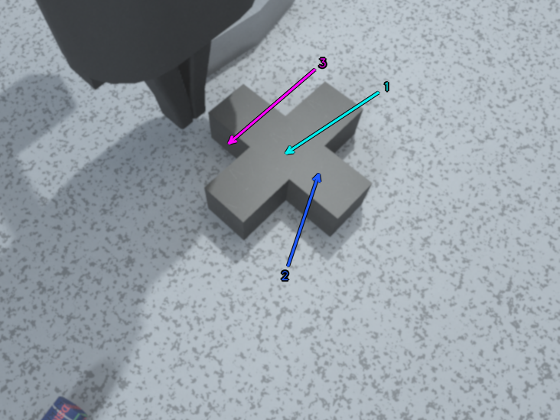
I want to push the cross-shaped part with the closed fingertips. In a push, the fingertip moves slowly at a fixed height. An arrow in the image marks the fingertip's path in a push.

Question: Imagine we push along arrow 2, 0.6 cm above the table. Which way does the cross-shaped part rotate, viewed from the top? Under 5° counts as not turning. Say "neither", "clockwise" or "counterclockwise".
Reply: counterclockwise
